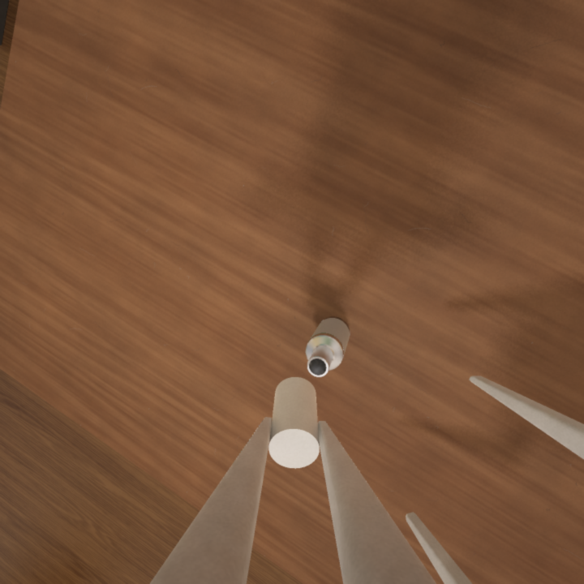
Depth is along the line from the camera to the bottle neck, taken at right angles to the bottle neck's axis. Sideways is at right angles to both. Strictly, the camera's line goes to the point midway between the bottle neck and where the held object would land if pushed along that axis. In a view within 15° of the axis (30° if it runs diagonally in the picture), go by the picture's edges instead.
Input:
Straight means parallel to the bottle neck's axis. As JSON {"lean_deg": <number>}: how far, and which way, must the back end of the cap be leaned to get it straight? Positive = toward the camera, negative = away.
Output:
{"lean_deg": 2}
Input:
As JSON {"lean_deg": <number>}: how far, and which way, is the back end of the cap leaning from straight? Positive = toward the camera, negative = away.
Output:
{"lean_deg": -2}
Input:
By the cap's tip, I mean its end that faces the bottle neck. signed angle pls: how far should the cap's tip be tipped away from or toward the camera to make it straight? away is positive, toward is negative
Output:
+2°
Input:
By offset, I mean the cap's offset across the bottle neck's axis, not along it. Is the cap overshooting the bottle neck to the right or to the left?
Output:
left
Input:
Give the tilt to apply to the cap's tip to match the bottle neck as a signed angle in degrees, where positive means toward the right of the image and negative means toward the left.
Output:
+16°
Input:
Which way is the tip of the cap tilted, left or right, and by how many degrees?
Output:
Left, 16 degrees
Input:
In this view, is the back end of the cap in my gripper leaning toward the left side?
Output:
No
